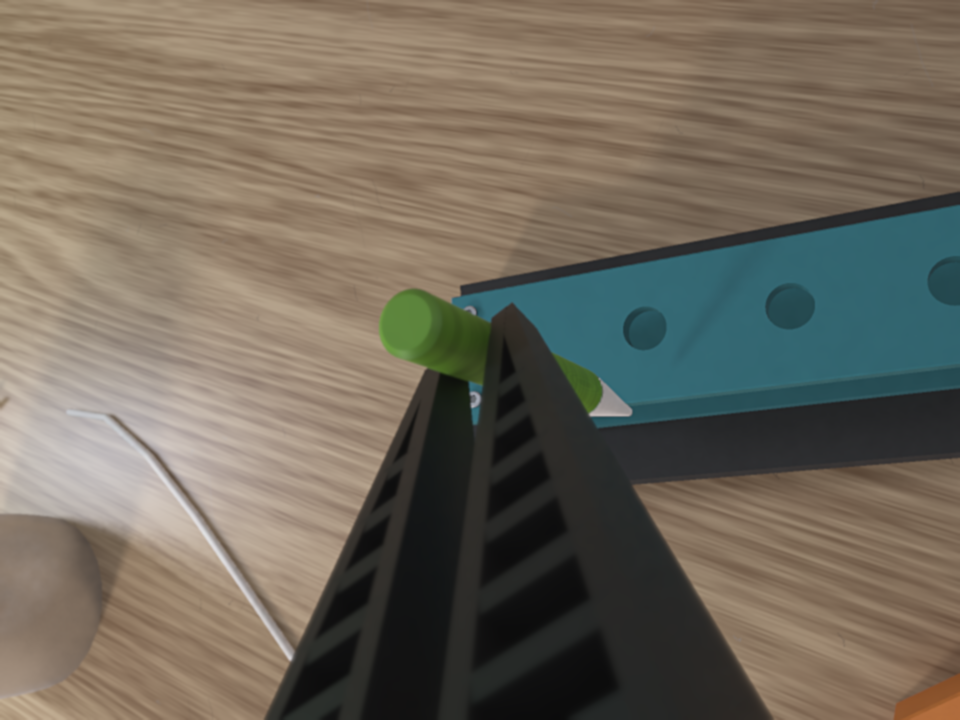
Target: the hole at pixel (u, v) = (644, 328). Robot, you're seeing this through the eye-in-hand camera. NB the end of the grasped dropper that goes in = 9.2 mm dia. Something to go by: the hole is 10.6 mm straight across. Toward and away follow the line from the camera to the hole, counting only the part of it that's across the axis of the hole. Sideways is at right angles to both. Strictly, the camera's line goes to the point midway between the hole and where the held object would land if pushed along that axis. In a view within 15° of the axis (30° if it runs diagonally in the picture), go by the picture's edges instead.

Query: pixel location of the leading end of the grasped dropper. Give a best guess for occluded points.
x=628, y=411
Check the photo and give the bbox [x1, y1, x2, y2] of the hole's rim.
[622, 306, 666, 350]
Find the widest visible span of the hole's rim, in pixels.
45 px
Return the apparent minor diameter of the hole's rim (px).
42 px
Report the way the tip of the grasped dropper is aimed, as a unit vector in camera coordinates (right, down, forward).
[0.43, 0.16, 0.89]
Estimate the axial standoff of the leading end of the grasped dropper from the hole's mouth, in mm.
7 mm
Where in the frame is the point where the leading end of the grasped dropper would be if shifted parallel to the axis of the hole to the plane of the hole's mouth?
x=637, y=415
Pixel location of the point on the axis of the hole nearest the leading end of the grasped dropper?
x=635, y=322
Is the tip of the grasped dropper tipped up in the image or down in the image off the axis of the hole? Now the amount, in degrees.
0 degrees
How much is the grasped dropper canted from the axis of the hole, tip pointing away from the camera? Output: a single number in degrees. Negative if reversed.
0
